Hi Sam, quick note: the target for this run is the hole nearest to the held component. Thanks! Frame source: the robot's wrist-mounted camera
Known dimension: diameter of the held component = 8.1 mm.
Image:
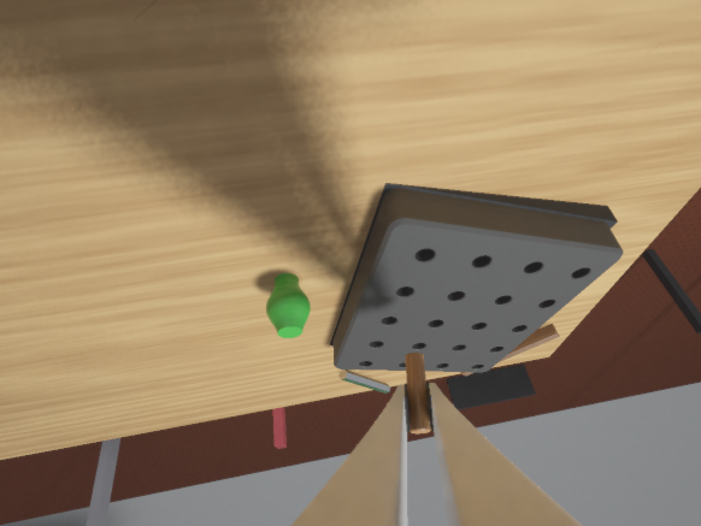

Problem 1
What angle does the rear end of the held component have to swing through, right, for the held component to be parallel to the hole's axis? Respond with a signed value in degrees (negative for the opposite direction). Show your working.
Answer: Tip at x=414, y=355
30 mm back along its center line: x=419, y=427
If it were straight, that would be at x=425, y=425
The difference has a component of 5.6 px left
At about 2.55 px/mm, that's 5.6 / 2.55 = 2.2 mm
Its rear end leans asin(2.2 / 30) = 4° that way, so its tip points right
Answer: +4
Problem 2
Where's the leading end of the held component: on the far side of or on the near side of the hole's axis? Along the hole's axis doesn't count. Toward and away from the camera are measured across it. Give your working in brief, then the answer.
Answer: Tip at x=414, y=355, hole at x=405, y=292
Gap along the axis ≈ 29.9 mm
Pushed straight in, it lands at x=405, y=298
Its miss has a component of 5.8 px to the far side
Scale that way ≈ 1.17 px/mm
Offset = 5.8 / 1.17 = 5.0 mm
Answer: far side
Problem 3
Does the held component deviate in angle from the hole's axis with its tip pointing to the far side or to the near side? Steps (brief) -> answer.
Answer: If it were straight, the held component would be seen about 65° from end-on
It's seen about 70° from end-on
Its rear end leans 70 - 65 = 5° to the far side, so its tip points to the near side
Answer: near side
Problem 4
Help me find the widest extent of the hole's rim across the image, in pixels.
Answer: 18 px
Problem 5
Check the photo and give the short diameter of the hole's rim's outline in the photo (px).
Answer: 10 px
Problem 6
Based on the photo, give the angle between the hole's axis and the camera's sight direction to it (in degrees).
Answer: 56°
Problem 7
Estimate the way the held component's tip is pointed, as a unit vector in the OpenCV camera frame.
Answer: [-0.04, -0.87, 0.48]
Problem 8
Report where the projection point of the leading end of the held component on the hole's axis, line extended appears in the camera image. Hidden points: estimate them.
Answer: x=414, y=350
